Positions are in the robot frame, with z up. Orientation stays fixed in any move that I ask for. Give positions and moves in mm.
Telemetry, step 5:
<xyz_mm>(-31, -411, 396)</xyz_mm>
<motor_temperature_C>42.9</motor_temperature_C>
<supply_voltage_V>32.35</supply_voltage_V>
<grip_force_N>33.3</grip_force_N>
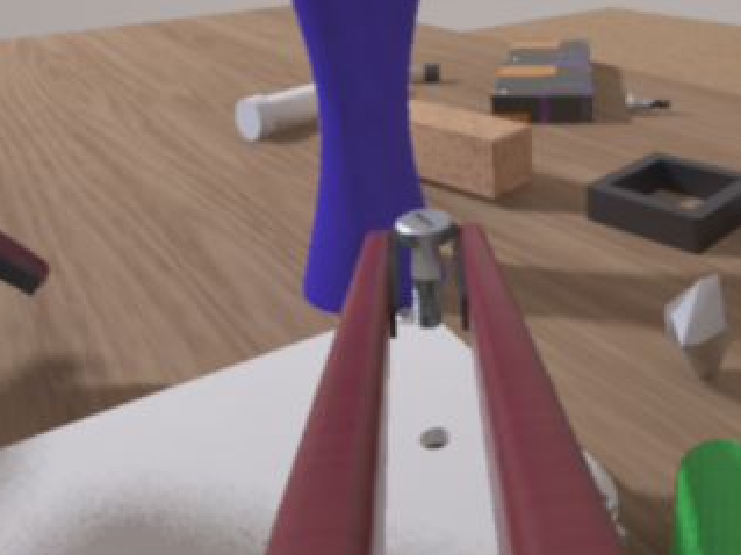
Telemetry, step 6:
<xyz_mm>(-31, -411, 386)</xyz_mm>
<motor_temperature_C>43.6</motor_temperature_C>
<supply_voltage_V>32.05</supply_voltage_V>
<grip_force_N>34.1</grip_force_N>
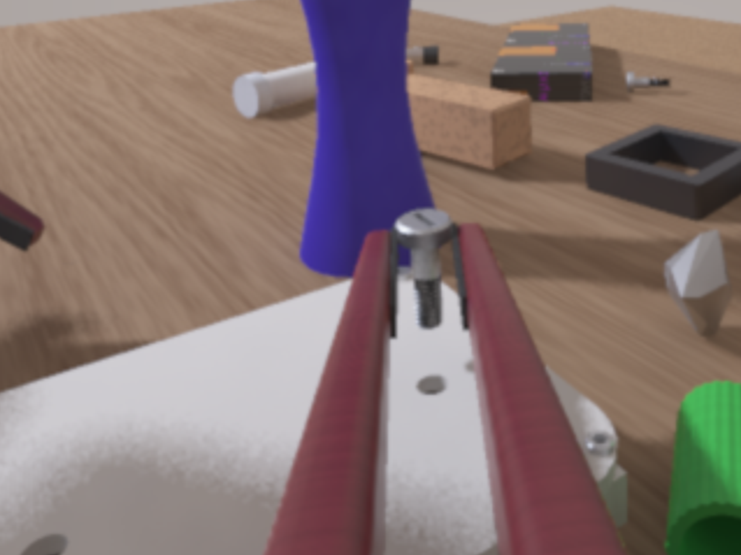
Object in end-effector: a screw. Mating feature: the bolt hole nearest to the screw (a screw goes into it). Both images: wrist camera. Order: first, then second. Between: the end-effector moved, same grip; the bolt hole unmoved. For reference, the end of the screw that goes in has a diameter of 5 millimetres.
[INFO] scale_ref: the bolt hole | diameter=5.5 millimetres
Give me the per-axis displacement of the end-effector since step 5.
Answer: (0, 0, -10)
